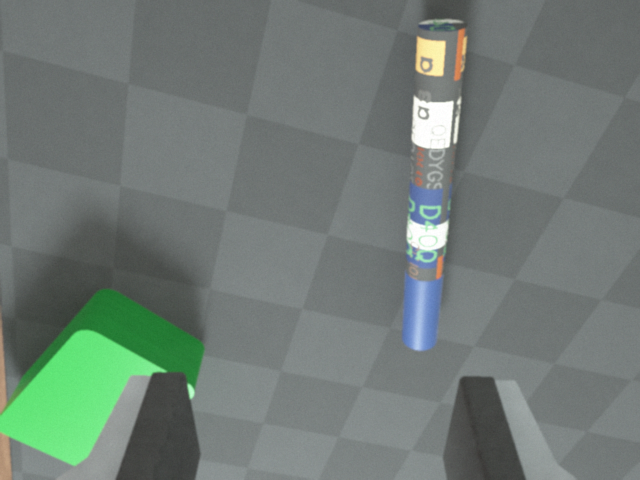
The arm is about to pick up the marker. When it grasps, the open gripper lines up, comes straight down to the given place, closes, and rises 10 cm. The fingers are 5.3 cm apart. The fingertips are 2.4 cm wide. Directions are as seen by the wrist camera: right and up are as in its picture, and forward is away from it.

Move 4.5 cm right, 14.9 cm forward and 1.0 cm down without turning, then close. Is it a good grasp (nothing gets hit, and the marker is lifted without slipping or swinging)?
Yes.
